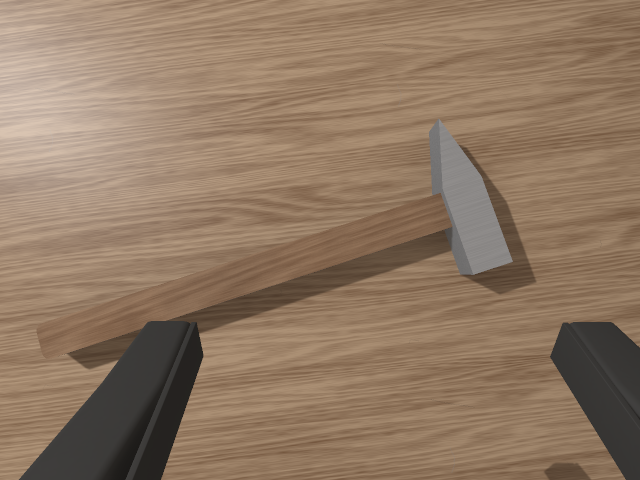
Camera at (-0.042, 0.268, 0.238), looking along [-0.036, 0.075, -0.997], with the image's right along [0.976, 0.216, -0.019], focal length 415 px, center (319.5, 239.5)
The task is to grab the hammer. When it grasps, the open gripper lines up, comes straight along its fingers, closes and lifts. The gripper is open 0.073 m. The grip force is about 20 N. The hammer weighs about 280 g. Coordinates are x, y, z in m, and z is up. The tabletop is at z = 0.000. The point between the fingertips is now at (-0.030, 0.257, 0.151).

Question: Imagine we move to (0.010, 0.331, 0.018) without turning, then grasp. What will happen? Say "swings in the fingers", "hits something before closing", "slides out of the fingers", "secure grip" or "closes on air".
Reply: secure grip

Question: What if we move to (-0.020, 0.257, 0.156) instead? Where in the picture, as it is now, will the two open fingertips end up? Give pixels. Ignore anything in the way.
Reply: (241, 354) and (623, 355)
